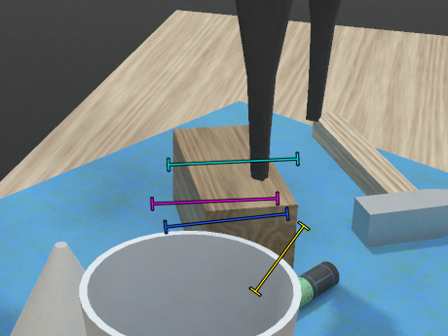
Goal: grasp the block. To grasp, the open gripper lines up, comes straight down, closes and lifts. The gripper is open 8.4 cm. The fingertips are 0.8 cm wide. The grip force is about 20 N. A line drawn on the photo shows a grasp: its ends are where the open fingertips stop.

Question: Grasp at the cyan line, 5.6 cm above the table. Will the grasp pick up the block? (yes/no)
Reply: no
